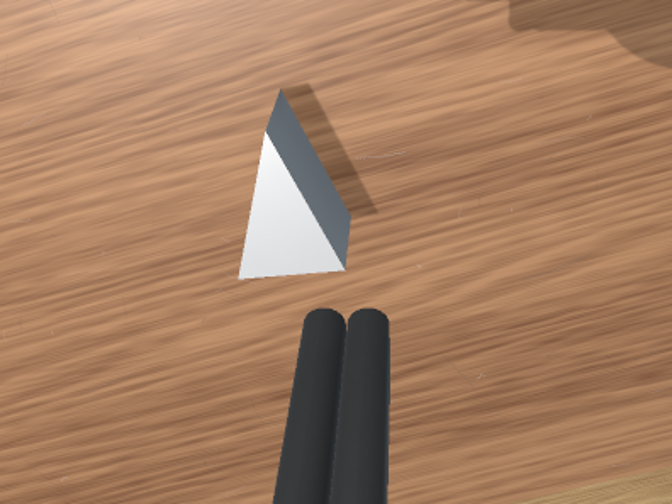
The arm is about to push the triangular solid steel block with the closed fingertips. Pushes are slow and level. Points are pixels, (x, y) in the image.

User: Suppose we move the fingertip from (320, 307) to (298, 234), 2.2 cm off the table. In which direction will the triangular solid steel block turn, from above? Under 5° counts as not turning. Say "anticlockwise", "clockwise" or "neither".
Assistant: neither
